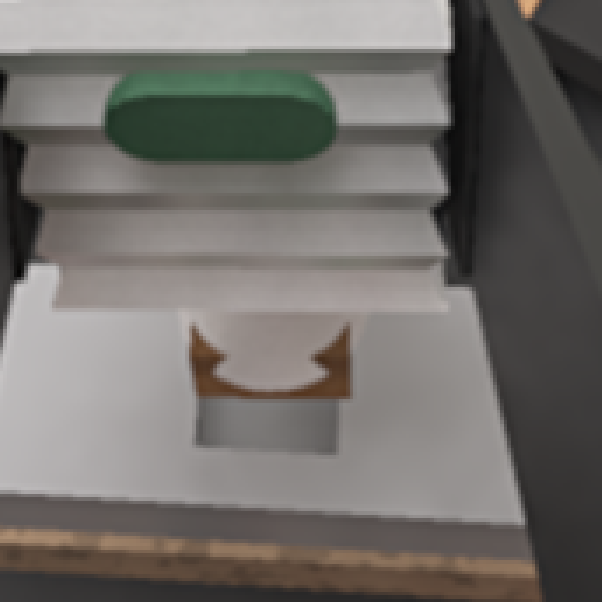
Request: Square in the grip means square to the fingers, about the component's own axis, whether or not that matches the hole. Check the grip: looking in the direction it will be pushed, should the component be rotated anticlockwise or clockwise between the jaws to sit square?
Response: It should be rotated anticlockwise between the jaws.
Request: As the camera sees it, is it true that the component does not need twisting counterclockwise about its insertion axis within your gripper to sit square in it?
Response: No
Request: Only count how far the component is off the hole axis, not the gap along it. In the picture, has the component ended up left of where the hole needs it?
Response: No
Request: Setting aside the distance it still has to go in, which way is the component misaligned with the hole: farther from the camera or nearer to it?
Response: Nearer
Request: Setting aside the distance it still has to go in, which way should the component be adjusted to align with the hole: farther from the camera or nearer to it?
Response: Farther
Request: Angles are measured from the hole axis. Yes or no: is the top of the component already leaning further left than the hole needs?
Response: yes
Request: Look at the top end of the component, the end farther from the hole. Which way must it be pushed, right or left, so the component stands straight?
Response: Right
